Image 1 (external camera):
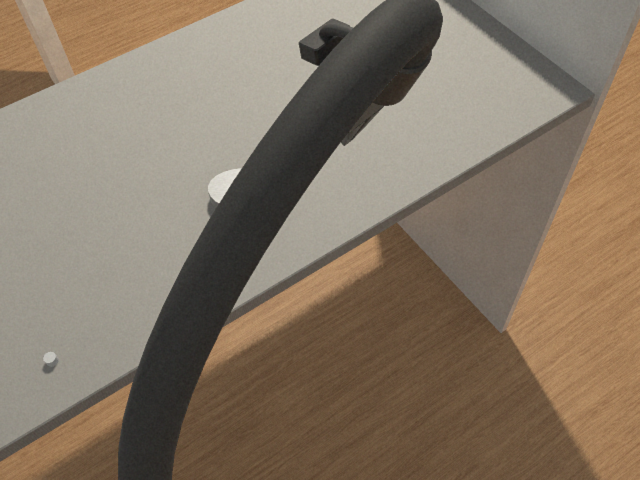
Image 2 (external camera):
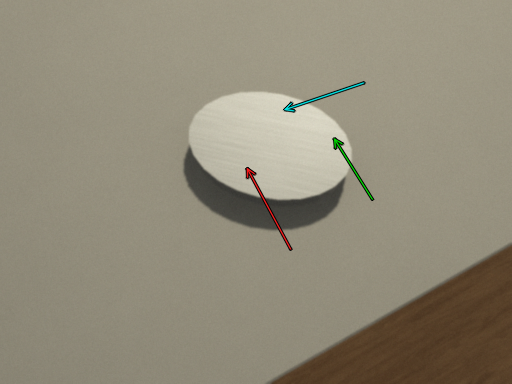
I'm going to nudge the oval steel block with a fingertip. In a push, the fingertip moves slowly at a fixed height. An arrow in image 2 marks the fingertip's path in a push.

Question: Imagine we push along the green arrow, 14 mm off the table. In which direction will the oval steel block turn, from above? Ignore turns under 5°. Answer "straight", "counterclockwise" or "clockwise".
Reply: counterclockwise
